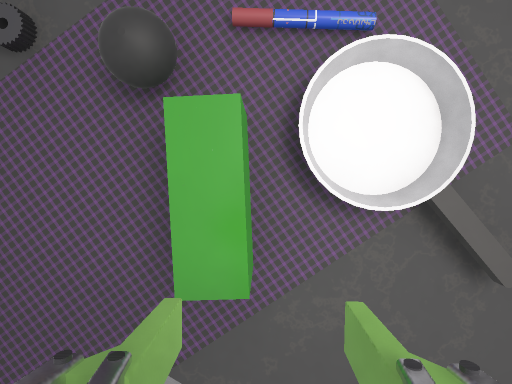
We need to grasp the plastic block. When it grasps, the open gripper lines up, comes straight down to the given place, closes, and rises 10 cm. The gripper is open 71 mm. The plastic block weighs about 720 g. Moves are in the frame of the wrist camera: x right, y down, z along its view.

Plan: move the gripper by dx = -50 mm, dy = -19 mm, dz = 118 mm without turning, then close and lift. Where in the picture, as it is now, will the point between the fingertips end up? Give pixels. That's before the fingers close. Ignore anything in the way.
(200, 238)

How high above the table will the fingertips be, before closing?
67 mm

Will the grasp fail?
Yes.

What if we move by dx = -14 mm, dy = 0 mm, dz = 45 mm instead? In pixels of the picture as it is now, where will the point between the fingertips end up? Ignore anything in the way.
(236, 289)

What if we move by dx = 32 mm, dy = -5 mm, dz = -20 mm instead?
(350, 336)

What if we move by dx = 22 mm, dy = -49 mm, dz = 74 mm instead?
(292, 204)

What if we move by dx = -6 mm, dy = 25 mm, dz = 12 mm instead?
(249, 365)

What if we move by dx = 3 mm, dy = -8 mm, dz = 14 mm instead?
(268, 296)

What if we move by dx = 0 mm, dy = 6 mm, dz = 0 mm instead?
(262, 338)

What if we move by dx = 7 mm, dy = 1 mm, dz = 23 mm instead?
(276, 307)

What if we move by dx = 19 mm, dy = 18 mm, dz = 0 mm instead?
(306, 366)
